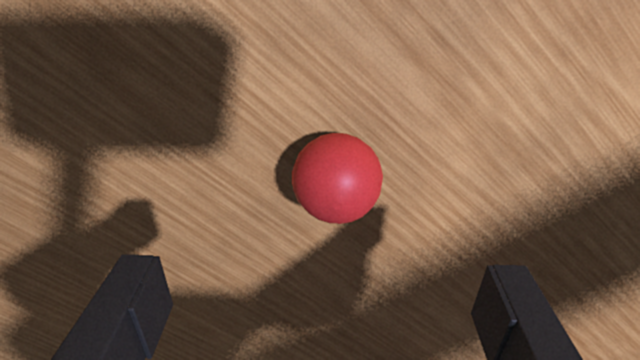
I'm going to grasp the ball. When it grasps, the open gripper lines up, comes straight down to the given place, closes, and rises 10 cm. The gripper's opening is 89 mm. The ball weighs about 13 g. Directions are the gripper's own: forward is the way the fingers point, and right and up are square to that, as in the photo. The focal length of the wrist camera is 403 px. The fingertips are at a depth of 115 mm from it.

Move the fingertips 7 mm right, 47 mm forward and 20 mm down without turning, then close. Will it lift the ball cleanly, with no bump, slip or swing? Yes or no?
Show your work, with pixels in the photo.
Open fingertips: (232, 227) and (448, 233)
Their height above the table: 21 mm
Way in: clear.
The fingers overlap it by 8 mm from their tips.
They only catch its edge, so the first finger pushes it aside.
Answer: No
